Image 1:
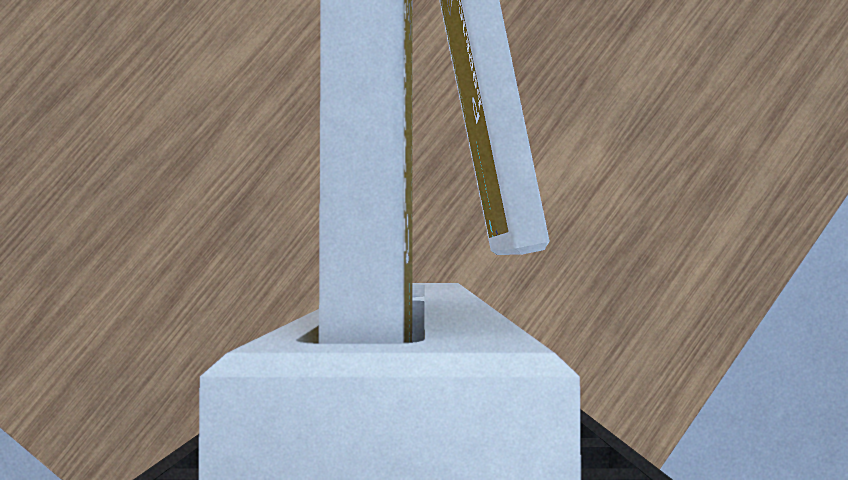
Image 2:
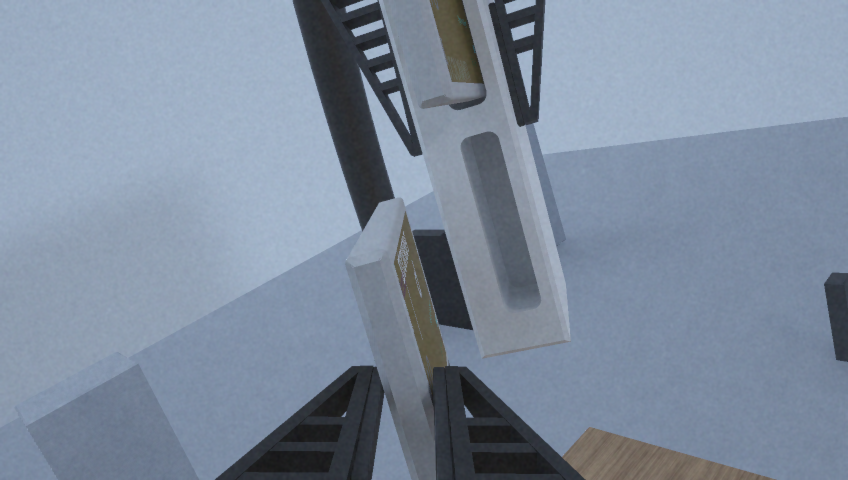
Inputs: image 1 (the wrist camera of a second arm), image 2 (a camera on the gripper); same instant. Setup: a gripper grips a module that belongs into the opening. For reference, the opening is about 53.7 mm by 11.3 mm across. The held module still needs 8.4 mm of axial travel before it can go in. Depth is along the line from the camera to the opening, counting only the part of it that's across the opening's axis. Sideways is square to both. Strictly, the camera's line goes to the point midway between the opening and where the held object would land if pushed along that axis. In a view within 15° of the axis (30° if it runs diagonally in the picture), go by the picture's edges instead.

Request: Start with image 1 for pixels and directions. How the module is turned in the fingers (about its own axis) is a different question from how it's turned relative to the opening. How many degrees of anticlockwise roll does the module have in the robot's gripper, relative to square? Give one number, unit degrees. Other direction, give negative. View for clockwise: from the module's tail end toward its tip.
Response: 16
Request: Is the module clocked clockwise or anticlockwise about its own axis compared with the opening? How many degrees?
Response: clockwise, 1°
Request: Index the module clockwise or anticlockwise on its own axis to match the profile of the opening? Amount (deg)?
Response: anticlockwise, 1°
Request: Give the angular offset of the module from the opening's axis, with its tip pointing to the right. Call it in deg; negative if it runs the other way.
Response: 11
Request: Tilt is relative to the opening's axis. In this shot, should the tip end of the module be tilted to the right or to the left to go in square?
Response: It should be tilted to the left.
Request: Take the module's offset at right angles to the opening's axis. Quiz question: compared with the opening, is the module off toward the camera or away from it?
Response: Away from it
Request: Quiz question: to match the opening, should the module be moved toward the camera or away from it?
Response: Toward it
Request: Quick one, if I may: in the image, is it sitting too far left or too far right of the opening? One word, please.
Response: right
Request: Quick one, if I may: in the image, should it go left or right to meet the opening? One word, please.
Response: left
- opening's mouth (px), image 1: [399, 289]
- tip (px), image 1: [516, 252]
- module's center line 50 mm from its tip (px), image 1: [474, 49]
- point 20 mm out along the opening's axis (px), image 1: [399, 201]
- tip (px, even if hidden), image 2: [413, 281]
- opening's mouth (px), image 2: [501, 225]
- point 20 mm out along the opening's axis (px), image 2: [495, 241]
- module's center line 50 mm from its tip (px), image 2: [409, 340]
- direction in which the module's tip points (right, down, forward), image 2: [0.00, -0.18, 0.98]
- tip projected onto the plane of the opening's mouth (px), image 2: [419, 273]
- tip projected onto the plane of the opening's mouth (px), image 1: [516, 288]
